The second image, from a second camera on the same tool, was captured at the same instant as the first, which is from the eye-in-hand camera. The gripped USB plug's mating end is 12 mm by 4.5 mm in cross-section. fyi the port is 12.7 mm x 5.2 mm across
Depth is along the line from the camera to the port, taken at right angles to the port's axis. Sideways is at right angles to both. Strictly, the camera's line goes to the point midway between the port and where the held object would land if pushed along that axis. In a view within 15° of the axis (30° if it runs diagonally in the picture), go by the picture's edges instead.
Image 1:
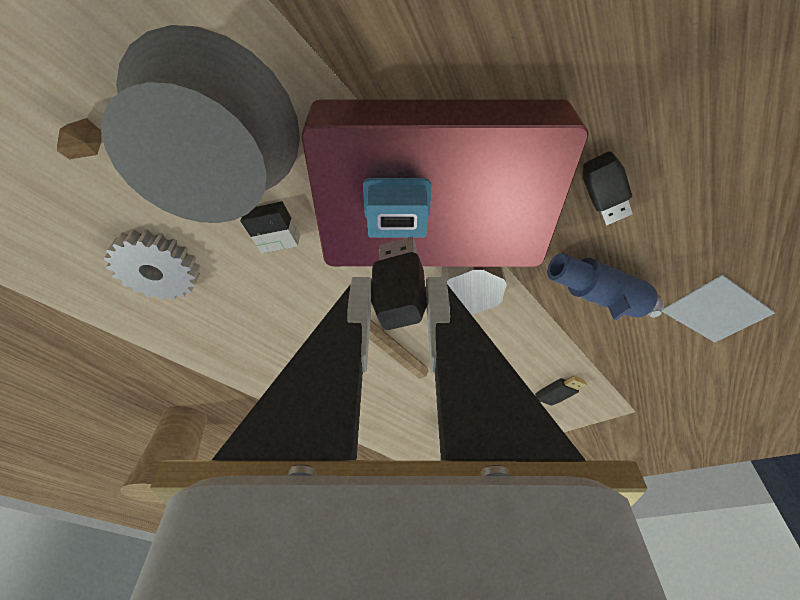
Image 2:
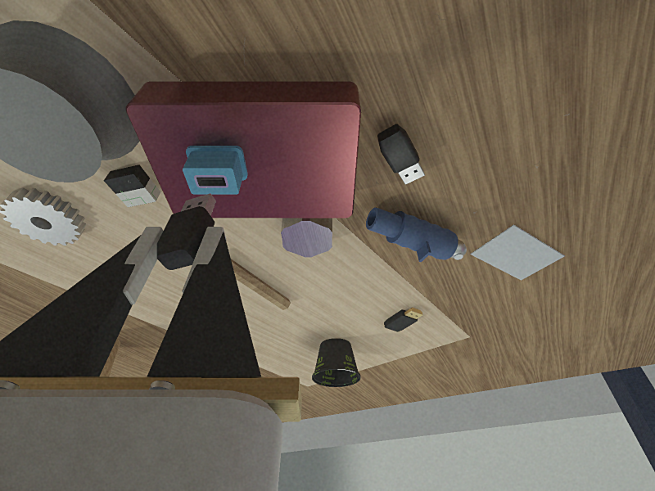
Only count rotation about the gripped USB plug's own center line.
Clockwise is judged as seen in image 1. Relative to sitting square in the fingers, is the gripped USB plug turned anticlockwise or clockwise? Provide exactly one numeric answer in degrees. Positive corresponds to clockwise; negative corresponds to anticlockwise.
-18
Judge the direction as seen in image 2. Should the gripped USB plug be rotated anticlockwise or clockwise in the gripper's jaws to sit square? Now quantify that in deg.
clockwise, 18°
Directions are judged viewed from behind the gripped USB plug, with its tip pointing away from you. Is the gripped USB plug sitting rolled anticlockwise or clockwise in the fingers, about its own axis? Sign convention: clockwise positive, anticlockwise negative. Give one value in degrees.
-18
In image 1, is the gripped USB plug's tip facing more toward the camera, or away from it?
away
